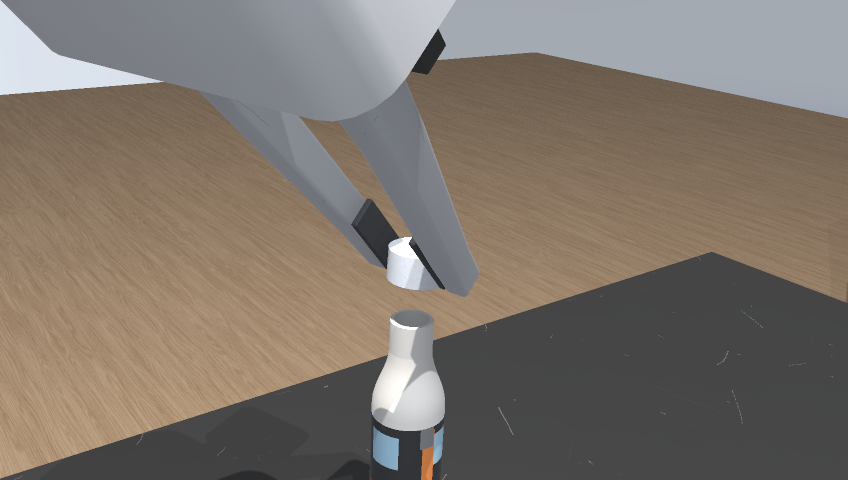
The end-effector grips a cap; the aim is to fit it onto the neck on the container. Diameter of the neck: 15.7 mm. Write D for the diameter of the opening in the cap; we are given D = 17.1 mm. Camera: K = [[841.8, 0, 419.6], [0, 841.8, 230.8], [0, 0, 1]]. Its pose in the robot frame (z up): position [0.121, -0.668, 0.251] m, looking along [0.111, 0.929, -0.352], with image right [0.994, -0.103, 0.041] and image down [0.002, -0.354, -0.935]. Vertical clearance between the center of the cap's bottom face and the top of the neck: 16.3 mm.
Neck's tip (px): (411, 318)
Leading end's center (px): (416, 278)
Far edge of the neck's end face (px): (412, 309)
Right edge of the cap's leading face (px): (446, 280)
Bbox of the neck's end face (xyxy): [390, 309, 433, 328]
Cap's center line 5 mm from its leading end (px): (417, 265)
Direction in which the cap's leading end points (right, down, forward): [-0.08, 0.94, 0.34]
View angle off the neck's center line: 63°
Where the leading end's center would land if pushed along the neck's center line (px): (414, 320)
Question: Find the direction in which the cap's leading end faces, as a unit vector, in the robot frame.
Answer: [-0.04, -0.01, -1.00]
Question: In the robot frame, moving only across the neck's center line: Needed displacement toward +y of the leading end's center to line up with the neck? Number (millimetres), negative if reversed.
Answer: +1.8
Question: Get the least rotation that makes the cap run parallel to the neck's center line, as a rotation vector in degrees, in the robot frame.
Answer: [1, -2, 0]
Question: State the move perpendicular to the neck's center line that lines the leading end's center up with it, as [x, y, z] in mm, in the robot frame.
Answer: [-0.8, 1.8, 0.0]
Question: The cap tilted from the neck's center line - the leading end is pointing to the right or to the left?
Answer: Left
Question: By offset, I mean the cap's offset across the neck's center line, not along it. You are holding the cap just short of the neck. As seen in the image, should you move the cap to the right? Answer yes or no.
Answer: No
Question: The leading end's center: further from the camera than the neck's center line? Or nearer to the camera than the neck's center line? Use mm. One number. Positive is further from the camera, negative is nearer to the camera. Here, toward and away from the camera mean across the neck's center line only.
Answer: -1.7
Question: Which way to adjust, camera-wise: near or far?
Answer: Far.
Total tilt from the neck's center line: 2°
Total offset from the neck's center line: 2.0 mm
